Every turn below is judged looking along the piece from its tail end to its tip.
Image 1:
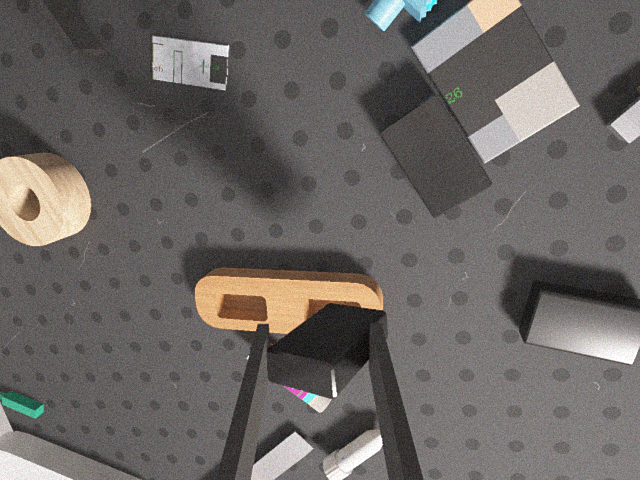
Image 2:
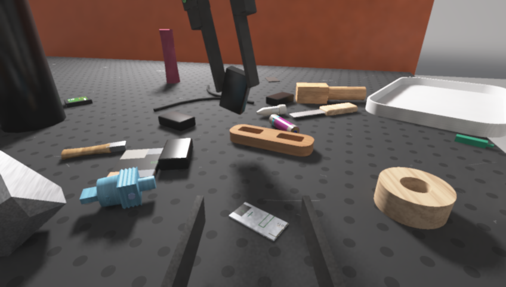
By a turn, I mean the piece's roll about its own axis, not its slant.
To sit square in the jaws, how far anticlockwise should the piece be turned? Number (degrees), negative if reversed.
-6
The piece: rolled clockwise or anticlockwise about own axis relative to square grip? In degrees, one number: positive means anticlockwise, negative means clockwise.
+6
